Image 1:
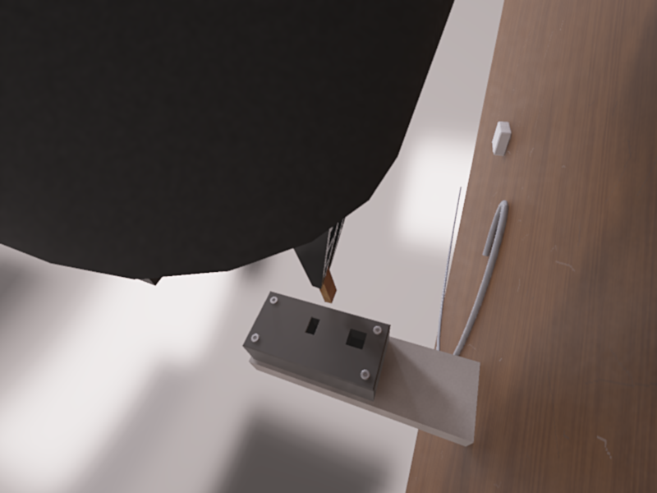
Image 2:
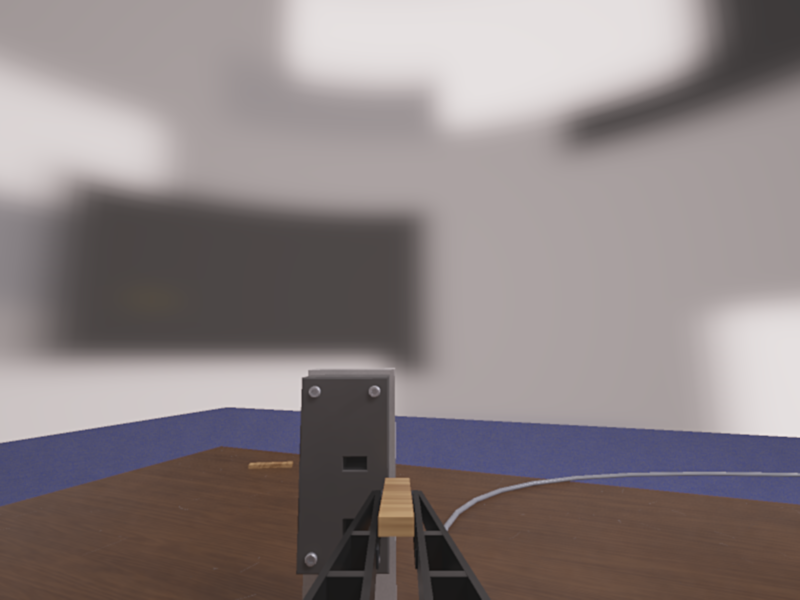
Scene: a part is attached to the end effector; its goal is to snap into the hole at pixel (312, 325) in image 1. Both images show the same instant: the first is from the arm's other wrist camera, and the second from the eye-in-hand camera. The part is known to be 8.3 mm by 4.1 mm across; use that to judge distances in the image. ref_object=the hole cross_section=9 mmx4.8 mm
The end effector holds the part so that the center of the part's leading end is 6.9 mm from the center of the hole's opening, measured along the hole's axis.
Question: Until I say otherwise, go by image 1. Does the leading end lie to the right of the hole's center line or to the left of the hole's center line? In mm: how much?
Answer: 13 mm right
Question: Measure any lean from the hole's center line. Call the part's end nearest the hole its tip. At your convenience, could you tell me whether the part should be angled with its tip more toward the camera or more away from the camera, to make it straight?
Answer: Away
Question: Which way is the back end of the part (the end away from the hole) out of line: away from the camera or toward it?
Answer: Away from the camera
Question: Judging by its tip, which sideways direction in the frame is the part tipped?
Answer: Right
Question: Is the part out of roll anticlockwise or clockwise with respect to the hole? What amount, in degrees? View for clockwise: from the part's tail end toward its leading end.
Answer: 0°
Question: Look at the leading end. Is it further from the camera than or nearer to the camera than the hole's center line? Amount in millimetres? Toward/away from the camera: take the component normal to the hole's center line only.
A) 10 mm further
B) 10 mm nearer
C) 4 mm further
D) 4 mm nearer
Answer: A
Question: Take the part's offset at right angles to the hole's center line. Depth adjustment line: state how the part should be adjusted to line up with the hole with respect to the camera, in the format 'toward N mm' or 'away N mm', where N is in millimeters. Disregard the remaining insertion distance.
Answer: toward 10 mm
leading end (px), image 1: (331, 296)
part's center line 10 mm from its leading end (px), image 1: (327, 286)
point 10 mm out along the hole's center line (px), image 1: (310, 317)
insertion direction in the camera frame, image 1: [0.11, 0.61, 0.79]
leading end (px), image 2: (397, 484)
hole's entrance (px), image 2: (354, 463)
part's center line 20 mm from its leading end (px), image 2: (397, 497)
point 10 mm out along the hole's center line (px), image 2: (351, 471)
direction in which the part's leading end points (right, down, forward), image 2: [0.01, 0.25, 0.97]
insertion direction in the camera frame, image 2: [0.00, 0.14, 0.99]
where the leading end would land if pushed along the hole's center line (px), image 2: (397, 478)
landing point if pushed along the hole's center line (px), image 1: (332, 302)
